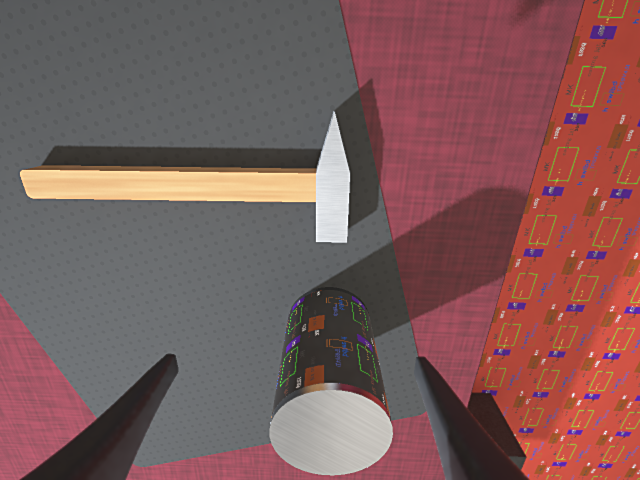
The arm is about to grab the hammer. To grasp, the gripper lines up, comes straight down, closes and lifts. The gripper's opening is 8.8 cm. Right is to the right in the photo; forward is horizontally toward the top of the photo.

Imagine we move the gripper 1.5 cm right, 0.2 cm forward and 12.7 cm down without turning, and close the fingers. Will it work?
No

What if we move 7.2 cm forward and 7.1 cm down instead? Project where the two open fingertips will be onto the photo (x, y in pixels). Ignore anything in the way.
(212, 140) and (394, 140)

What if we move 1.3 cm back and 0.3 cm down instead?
(185, 382) and (409, 384)

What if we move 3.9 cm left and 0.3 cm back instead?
(74, 367) and (308, 369)

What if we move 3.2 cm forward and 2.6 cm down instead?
(189, 254) and (407, 256)
